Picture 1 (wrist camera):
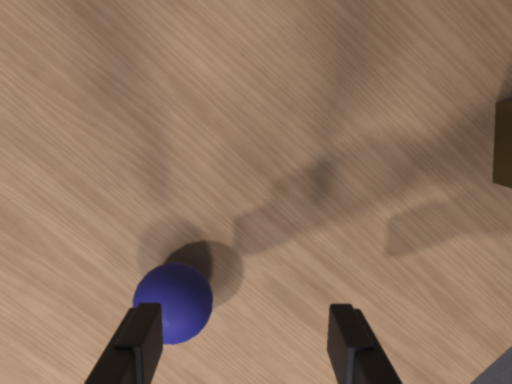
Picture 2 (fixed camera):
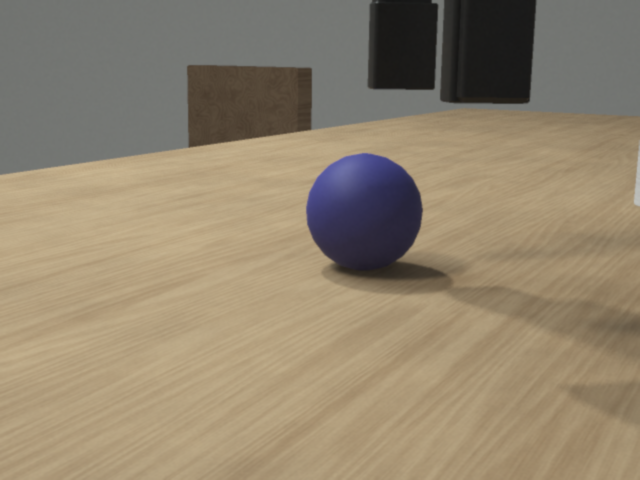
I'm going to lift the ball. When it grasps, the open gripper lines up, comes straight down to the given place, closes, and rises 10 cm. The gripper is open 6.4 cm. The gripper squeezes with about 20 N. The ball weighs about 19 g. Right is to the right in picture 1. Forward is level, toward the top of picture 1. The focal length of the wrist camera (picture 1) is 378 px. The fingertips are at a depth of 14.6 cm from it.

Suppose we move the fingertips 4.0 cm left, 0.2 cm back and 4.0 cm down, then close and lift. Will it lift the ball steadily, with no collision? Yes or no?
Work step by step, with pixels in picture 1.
Open fingertips: [98, 286] and [230, 287]
Their height above the table: 2.1 cm
Way in: clear.
The fingers overlap it by 1.8 cm from their tips.
Width at the pads: 3.8 cm
Once gripped, the pads press on it about 10° from head-on.
Weight: about 19 g
Center of mass: [173, 302], 0.9 cm horizontally from the middle of where it's gripped
The pads can hold that.
Answer: Yes

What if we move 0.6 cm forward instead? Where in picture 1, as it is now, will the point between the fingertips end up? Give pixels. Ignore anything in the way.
[245, 313]

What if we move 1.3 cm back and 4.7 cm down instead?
[246, 299]

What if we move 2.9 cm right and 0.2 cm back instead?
[320, 332]

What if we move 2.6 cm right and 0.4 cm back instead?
[311, 335]

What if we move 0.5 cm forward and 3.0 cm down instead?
[246, 281]

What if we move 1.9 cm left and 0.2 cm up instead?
[194, 330]
